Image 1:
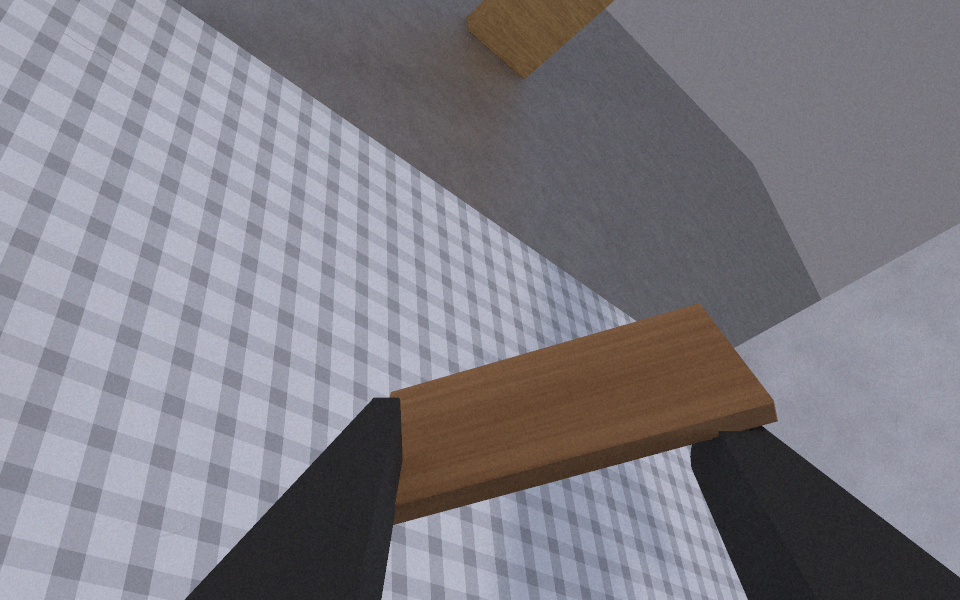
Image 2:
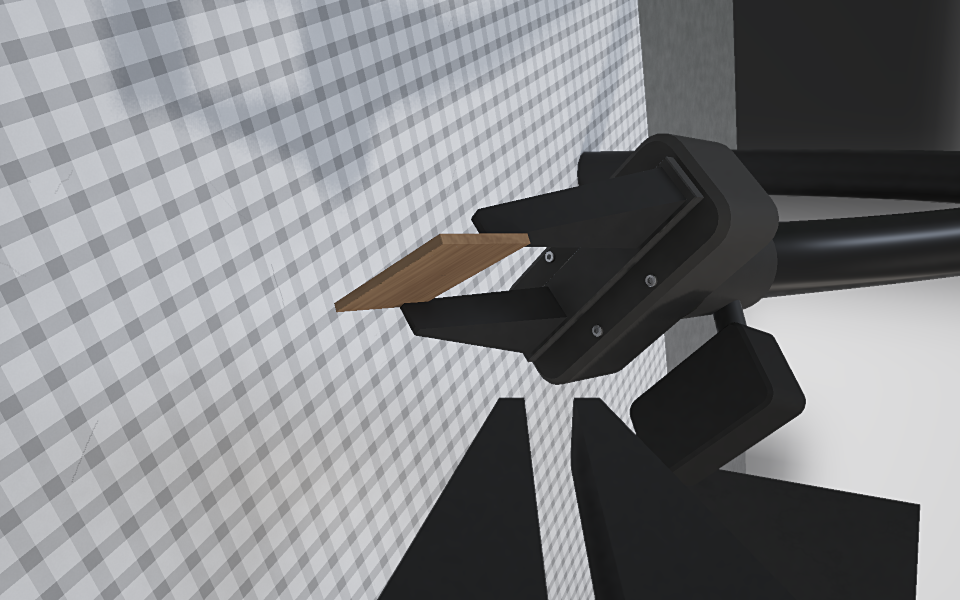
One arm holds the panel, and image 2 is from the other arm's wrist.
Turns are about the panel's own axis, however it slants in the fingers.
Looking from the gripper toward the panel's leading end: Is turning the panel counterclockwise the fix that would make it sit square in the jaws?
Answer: No
